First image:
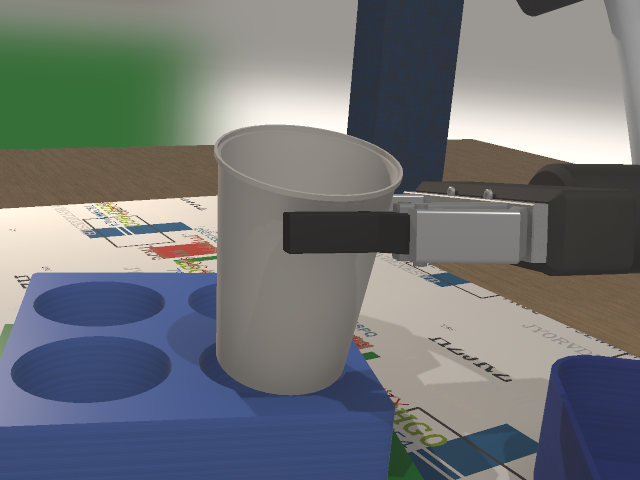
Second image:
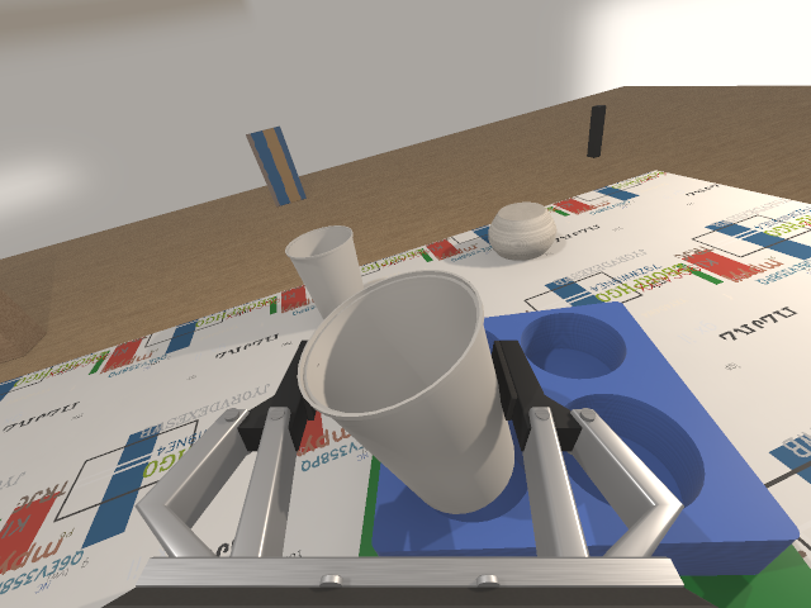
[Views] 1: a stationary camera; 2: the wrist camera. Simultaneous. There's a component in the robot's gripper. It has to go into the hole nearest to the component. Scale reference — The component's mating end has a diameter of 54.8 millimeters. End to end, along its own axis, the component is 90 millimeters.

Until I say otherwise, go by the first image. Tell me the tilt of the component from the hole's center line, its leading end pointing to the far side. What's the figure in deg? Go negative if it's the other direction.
11
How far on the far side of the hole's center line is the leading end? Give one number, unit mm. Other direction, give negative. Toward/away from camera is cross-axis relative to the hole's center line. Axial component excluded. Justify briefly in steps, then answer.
The first image: leading end at [280, 354], hole at [272, 362]
The second image: leading end at [459, 454], hole at [468, 455]
Let g be the gap along the axis, d the offset away from the first image's camera, and s the offset to the right in the first image
s ≈ 3.1 mm
In the first image it looks 3.3 mm out along the axis: 0.91 g + 0.42 d = 3.3
In the second image it looks -4.5 mm across the axis (right is positive): 0.97 d - 0.25 s = -4.5
Solving: g = 5.4 mm, d = -3.8 mm
Answer: -3.8
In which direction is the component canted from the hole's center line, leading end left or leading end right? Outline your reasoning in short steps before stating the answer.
Leading end at [280, 354]
50 mm back along its center line: [295, 251]
If it were straight, that would be at [288, 241]
The difference has a component of 7.8 px right
At about 2.49 px/mm, that's 7.8 / 2.49 = 3.1 mm
Its top leans asin(3.1 / 50) = 4° that way, so its leading end points left
Answer: Left
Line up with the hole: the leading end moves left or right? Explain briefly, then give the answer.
Leading end at [280, 354], hole at [272, 362]
Gap along the axis ≈ 5.4 mm
Pushed straight in, it lands at [279, 366]
Its miss has a component of 7.3 px right
Scale that way ≈ 2.34 px/mm
Offset = 7.3 / 2.34 = 3.1 mm
Answer: Left
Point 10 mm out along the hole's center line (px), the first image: [274, 340]
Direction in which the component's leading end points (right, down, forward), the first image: [-0.14, 0.89, 0.44]
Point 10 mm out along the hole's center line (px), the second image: [466, 444]
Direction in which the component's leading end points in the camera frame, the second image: [0.38, 0.74, 0.56]
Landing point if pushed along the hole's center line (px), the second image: [460, 460]
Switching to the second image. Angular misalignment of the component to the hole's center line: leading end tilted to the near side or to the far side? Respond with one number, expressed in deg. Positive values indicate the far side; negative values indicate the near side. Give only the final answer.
1
